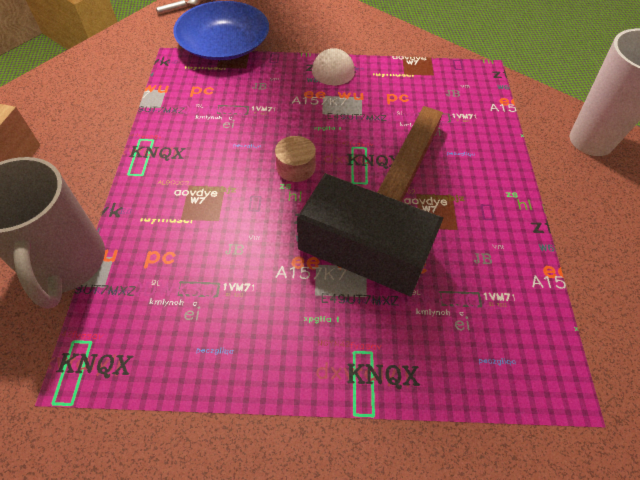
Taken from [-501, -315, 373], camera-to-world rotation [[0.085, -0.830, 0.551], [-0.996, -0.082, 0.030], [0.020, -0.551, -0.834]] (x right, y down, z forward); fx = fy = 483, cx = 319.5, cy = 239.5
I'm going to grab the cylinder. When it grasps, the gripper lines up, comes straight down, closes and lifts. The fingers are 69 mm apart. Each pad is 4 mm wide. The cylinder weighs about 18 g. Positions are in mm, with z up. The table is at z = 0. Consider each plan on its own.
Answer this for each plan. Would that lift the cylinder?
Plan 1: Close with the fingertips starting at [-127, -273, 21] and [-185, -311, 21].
No
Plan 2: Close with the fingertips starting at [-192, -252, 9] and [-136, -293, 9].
Yes
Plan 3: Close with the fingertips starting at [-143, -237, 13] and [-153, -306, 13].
No
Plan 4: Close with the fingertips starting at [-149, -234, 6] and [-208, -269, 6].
No
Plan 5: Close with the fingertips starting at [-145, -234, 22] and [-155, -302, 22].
No
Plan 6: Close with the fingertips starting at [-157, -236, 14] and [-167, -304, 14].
Yes
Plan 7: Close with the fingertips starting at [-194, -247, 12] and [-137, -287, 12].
Yes
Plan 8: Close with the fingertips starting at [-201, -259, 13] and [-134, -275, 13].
Yes
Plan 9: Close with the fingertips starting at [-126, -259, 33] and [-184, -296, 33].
No
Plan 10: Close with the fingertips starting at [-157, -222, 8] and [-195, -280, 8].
No
